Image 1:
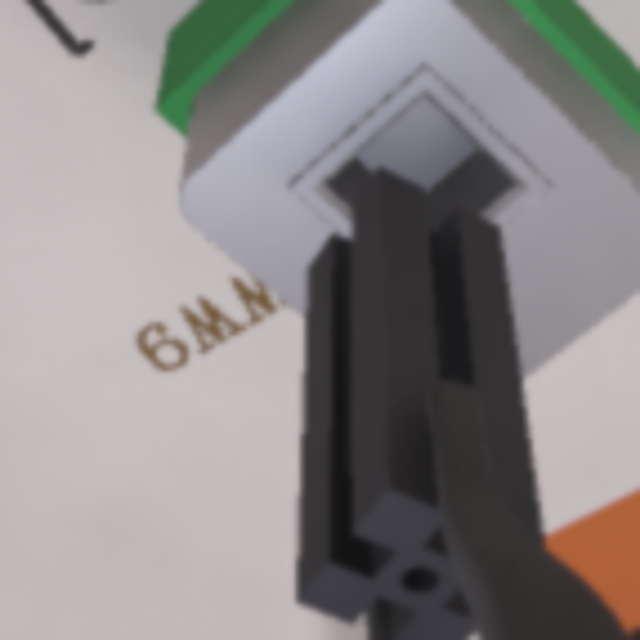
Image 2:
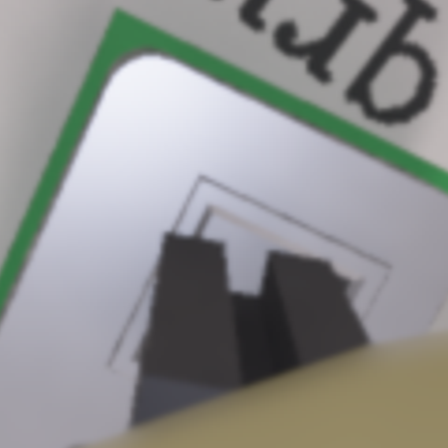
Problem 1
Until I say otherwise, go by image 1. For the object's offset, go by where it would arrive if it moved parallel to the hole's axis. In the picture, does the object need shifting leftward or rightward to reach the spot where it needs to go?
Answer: It needs shifting rightward.
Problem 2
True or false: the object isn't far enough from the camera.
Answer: False
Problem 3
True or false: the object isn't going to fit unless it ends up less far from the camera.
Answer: True
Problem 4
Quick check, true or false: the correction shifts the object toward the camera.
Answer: True
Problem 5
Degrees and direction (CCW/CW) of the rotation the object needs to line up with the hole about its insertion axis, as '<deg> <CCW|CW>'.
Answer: 16 CW
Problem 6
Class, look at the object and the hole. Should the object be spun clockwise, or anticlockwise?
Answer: clockwise
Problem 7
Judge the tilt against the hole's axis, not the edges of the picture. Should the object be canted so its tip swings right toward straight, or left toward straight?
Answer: Left
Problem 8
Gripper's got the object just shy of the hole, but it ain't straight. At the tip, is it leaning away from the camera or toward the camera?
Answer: Toward
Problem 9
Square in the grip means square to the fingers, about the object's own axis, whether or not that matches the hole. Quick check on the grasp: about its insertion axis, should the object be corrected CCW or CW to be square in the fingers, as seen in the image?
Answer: CCW
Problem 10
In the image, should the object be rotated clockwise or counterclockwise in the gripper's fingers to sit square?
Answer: counterclockwise
